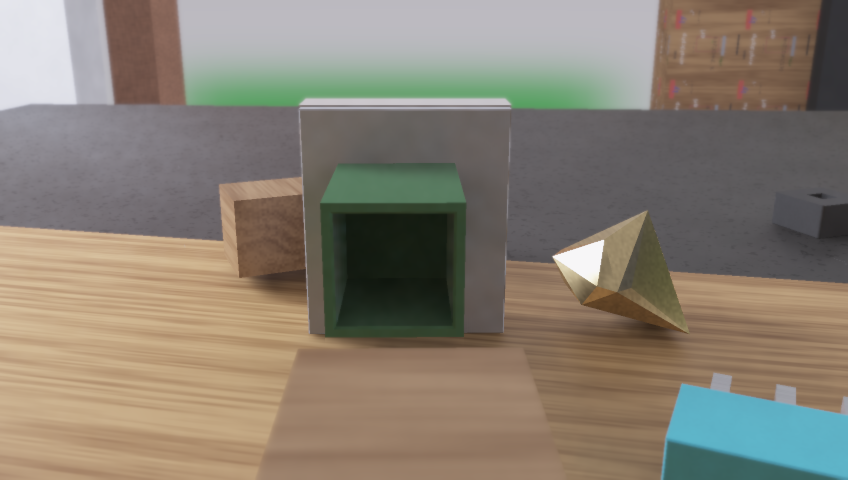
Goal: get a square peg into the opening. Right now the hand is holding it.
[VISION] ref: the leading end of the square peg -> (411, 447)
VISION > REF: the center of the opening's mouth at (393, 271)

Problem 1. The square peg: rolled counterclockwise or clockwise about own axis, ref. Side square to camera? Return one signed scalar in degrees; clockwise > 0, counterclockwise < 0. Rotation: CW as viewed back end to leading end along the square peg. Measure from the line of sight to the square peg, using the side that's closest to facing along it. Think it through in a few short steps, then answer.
Across its leading end, its midline runs from (303, 447) to (518, 446)
Square to the camera, that would run from (303, 448) to (518, 446)
So it's rolled about 0°
Answer: 0

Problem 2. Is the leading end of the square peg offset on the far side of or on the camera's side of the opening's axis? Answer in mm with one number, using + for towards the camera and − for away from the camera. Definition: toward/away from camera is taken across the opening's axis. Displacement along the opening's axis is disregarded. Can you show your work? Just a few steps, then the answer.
Leading end at (411, 447), opening at (393, 271)
Gap along the axis ≈ 80.2 mm
Pushed straight in, it lands at (410, 250)
Its miss has a component of 21.9 px towards the camera
Scale that way ≈ 4.21 px/mm
Offset = 21.9 / 4.21 = 5.2 mm
Answer: 5.2
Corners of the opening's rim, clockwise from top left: (332, 214), (454, 214), (452, 326), (336, 327)
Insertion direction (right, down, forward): [-0.02, -0.29, 0.96]
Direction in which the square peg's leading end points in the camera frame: [-0.02, -0.29, 0.96]
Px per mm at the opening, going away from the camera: 4.2
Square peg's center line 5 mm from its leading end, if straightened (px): (411, 470)
